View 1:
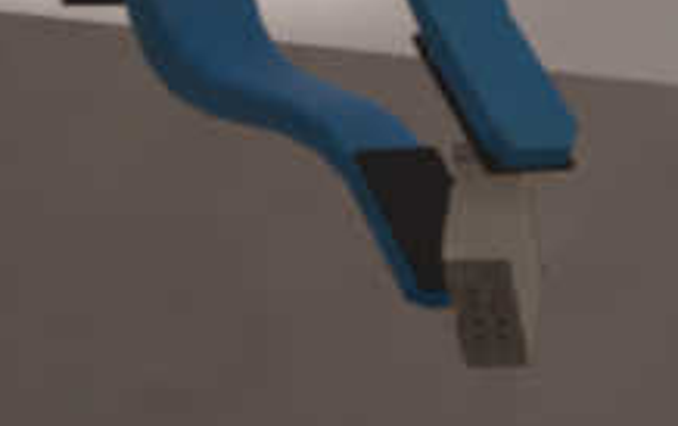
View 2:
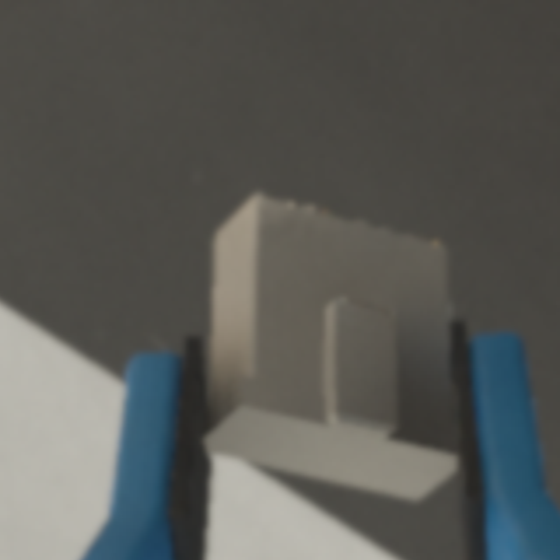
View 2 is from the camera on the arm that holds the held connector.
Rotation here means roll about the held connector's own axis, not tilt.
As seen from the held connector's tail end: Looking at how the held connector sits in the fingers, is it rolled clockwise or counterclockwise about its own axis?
Clockwise

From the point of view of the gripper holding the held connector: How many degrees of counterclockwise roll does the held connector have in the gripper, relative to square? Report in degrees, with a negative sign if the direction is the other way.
-30

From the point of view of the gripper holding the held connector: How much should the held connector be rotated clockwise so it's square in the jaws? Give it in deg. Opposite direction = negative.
-30

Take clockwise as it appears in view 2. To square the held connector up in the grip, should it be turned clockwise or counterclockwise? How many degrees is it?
30 degrees counterclockwise
